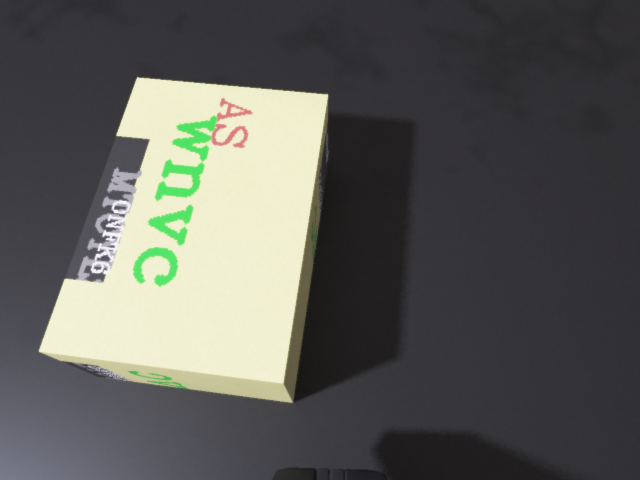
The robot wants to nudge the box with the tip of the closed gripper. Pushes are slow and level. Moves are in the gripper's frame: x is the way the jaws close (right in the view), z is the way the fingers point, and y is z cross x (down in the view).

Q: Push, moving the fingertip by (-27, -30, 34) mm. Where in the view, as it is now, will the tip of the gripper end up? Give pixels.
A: (213, 246)

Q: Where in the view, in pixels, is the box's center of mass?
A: (213, 235)

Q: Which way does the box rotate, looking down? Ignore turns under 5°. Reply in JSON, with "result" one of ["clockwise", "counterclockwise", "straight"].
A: {"result": "straight"}
